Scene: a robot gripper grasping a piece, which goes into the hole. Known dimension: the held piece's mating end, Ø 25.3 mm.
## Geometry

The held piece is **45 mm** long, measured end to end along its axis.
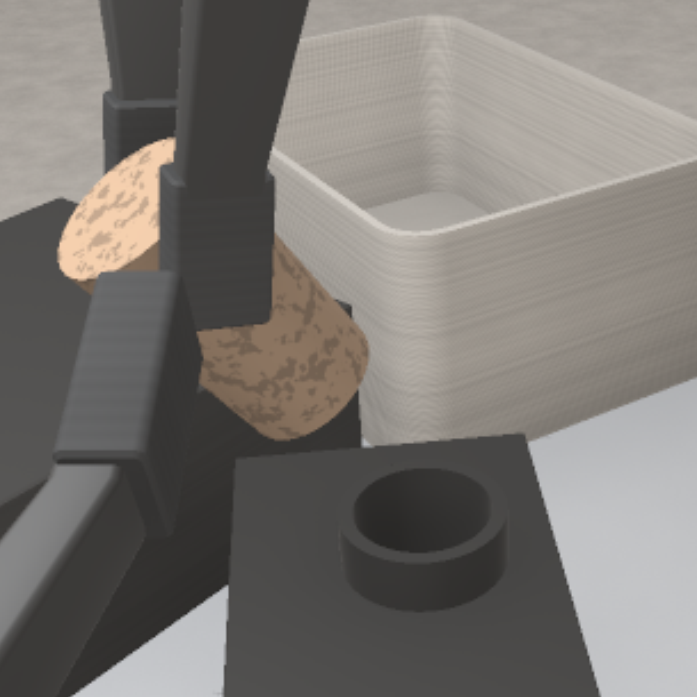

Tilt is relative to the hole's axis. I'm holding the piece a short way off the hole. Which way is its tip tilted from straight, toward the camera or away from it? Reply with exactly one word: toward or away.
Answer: away

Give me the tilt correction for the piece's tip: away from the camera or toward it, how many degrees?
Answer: Toward the camera, 15°

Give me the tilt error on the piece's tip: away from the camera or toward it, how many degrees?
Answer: Away from the camera, 15°

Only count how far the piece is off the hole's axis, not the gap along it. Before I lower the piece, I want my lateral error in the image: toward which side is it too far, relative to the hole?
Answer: The left.

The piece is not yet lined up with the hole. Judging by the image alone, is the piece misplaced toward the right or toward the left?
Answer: Toward the left

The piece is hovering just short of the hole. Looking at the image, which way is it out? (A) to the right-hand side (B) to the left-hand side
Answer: B

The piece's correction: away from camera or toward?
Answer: Away from the camera.

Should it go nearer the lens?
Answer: No

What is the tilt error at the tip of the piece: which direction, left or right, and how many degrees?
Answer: Right, 31°

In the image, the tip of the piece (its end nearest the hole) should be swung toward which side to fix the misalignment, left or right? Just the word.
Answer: left

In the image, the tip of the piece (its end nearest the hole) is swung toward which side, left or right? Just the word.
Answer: right
